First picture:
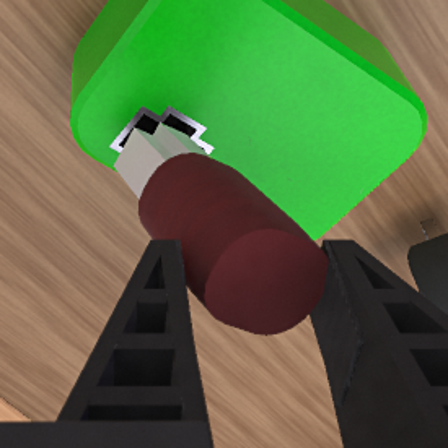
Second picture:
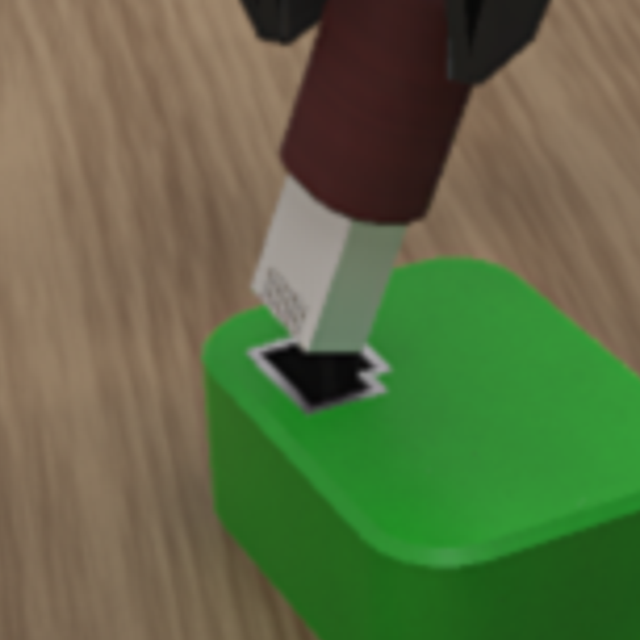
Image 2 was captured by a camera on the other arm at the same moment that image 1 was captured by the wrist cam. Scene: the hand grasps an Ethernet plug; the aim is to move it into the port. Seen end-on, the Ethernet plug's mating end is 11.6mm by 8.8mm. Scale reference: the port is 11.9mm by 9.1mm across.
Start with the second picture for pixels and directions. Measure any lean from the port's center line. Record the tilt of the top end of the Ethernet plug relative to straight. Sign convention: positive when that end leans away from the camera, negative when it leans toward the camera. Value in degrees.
2°
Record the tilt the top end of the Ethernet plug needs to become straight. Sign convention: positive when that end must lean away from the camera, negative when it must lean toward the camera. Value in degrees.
-2°
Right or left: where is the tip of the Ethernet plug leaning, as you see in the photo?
left
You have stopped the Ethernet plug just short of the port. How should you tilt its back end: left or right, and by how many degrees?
Left, 19°
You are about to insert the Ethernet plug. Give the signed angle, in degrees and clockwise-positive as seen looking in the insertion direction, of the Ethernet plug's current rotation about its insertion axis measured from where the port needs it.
-3°
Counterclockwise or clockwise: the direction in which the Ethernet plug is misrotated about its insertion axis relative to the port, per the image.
counterclockwise
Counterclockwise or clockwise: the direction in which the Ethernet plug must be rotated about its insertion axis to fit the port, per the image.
clockwise
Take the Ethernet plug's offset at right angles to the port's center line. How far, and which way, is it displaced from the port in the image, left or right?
0.7 mm left
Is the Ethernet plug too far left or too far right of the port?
left
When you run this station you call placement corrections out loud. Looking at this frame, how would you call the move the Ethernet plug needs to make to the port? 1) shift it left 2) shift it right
2
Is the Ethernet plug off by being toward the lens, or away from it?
Away from the lens, 1.5 mm.
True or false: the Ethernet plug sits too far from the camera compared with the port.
True
